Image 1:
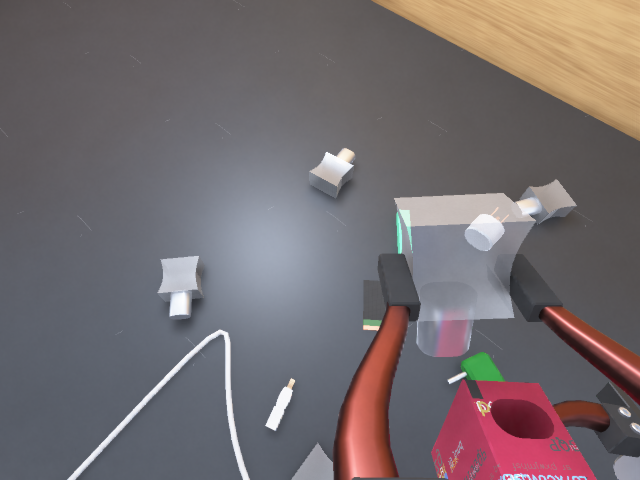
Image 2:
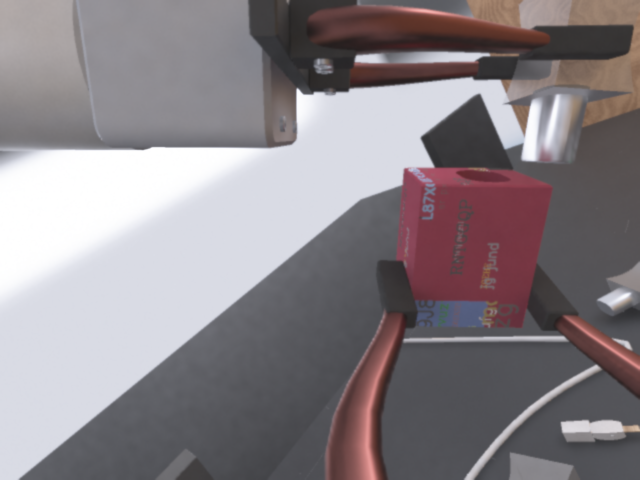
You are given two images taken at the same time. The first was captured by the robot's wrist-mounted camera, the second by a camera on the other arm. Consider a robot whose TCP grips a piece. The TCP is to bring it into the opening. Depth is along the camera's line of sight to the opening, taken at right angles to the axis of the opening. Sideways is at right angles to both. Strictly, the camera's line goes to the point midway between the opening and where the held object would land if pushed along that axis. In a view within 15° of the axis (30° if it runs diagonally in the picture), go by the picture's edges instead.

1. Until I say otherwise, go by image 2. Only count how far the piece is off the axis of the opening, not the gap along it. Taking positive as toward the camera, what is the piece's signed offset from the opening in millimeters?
-29.3 mm
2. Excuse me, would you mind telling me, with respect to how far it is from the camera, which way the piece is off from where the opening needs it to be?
Too far from the camera
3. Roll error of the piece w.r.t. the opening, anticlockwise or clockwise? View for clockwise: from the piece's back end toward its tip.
Clockwise
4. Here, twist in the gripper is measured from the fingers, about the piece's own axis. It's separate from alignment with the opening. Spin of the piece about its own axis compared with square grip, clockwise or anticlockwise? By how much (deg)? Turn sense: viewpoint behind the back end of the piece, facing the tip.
0°
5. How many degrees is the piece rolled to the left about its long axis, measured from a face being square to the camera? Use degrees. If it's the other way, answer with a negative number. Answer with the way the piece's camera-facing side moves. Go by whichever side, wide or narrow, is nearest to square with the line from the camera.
-27
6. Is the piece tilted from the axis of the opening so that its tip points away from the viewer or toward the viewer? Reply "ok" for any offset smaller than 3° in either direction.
Toward
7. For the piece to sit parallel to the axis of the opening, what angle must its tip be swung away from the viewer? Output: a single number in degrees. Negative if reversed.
+9
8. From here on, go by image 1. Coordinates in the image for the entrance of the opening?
(521, 418)
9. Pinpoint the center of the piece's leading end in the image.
(442, 344)
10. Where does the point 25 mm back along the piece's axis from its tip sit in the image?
(448, 291)
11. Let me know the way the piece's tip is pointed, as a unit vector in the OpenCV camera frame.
[0.05, 0.89, 0.46]
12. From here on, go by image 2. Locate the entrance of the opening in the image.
(482, 175)
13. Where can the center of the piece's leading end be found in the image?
(546, 162)
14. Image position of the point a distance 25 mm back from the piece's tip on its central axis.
(560, 88)
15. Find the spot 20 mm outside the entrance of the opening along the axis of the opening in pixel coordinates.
(492, 108)
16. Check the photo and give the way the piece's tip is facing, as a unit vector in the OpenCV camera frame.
[-0.08, 0.97, 0.21]
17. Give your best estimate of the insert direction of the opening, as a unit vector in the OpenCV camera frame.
[0.00, 0.94, 0.35]
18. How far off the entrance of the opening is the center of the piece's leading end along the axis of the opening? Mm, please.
1.6 mm
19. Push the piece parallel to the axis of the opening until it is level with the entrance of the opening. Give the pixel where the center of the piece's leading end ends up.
(545, 166)
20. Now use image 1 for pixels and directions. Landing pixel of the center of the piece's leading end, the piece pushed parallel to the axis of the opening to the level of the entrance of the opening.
(441, 347)
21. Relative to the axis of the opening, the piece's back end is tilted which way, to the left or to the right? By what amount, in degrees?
9° left
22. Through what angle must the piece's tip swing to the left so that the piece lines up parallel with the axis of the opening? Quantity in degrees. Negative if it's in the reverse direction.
+9
